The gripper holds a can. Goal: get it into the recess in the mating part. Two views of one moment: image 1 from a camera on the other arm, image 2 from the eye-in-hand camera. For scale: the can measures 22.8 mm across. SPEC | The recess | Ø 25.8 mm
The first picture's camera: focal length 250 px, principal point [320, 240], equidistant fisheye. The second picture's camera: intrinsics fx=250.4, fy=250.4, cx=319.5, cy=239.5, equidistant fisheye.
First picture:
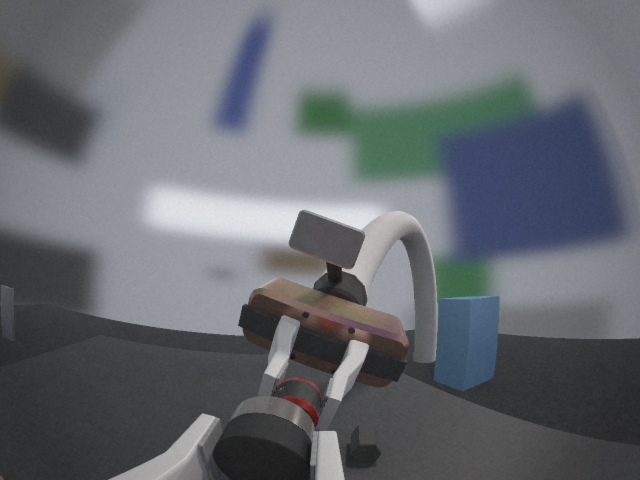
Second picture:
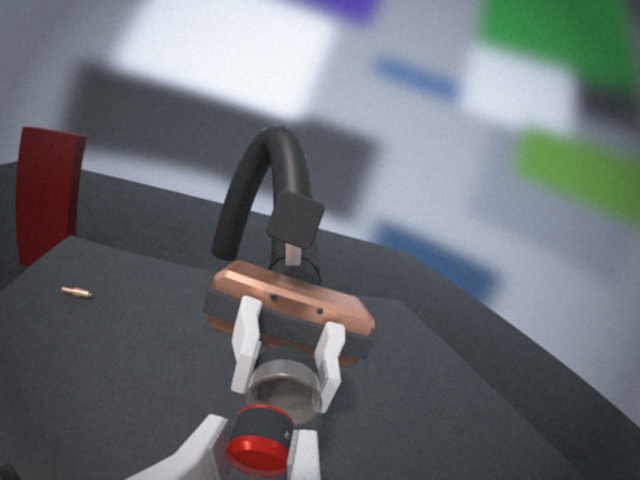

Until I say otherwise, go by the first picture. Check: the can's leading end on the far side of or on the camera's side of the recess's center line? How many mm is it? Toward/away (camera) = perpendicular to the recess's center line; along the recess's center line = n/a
far side, 2.4 mm
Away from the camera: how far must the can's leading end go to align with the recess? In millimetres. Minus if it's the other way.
-2.4
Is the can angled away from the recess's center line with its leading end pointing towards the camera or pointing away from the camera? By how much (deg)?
0°
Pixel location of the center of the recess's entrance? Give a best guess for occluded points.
[273, 426]
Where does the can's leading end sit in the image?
[291, 420]
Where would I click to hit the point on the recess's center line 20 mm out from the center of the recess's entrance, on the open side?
[281, 400]
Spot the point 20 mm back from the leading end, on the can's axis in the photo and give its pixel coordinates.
[298, 396]
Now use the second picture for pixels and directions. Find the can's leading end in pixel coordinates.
[266, 421]
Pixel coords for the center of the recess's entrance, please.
[283, 403]
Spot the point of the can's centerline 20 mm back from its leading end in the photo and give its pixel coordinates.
[259, 458]
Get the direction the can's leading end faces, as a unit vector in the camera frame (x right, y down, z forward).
[-0.04, -0.09, 1.00]
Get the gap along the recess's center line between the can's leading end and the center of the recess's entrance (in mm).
9.7 mm
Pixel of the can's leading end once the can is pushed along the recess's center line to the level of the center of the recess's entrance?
[268, 405]
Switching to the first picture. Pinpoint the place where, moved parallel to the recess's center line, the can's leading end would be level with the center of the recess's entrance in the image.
[288, 434]
